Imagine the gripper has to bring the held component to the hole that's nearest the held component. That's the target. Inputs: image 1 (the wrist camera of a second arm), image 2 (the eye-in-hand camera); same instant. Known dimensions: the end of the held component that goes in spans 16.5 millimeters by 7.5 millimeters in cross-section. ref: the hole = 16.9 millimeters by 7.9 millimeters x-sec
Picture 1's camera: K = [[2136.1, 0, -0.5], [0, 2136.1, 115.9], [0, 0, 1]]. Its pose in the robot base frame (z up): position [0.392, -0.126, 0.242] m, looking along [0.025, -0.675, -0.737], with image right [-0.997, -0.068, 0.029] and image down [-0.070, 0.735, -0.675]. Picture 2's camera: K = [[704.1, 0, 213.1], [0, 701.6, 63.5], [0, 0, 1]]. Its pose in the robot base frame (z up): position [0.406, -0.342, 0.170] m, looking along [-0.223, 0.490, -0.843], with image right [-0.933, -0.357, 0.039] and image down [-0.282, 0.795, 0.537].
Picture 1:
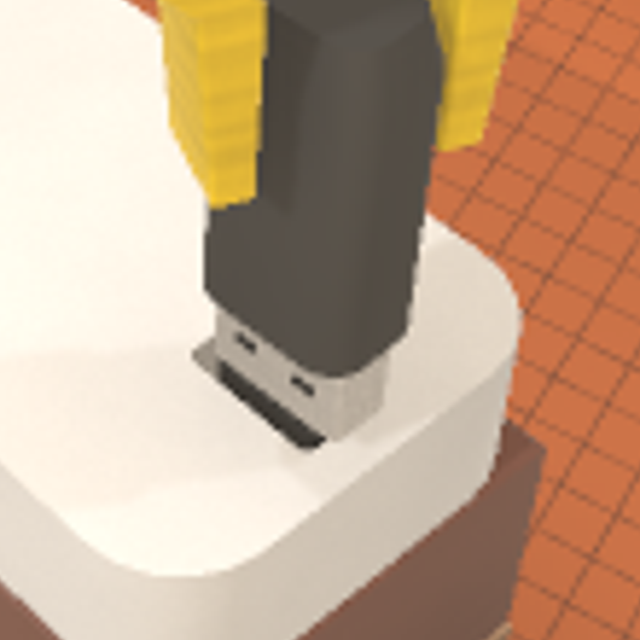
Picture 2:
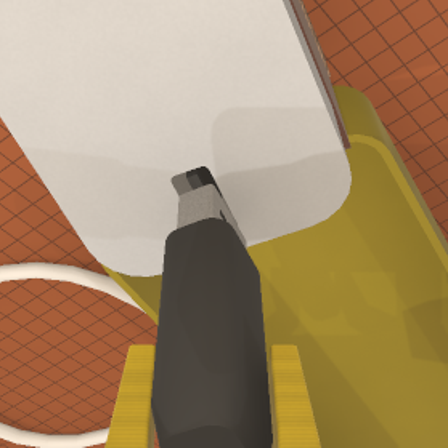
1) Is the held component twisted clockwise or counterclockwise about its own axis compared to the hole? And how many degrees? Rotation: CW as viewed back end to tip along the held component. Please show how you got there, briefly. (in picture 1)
Across its tip, its midline runs from [236, 332] to [361, 426]
Matched to the hole, that would run from [238, 330] to [359, 427]
So it's rolled about 2° counterclockwise
Final answer: Counterclockwise, 2 degrees
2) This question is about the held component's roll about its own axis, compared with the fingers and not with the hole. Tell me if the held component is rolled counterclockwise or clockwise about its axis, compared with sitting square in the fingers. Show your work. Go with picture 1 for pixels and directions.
Across its tip, its midline runs from [236, 332] to [361, 426]
Square in the fingers, that would run from [265, 318] to [331, 441]
So it's rolled about 25° counterclockwise
Final answer: Counterclockwise
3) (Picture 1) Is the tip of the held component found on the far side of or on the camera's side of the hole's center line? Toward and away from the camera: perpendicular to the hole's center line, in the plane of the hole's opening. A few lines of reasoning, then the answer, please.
Picture 1: tip at [297, 378], hole at [273, 383]
Picture 2: tip at [213, 219], hole at [205, 203]
Let g be the gap along the axis, d the offset away from picture 1's camera, and s the offset to the right in picture 1
s ≈ 2.3 mm
In picture 1 it looks 0.7 mm out along the axis: 0.64 g + 0.77 d - 0.01 s = 0.7
In picture 2 it looks 3.0 mm out along the axis: 0.62 g - 0.71 d + 0.33 s = 3.0
Solving: g = 2.4 mm, d = -1.1 mm
Final answer: Camera's side
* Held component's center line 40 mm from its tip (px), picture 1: [325, 76]
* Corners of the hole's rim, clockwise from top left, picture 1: [185, 355], [241, 315], [363, 412], [306, 455]
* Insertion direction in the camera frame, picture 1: [0.04, 0.73, 0.68]
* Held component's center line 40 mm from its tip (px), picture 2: [213, 400]
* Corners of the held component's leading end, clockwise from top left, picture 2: [177, 195], [212, 181], [247, 242], [213, 254]
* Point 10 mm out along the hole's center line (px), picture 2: [204, 238]
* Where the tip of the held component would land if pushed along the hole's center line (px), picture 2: [213, 211]
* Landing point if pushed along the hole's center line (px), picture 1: [296, 394]
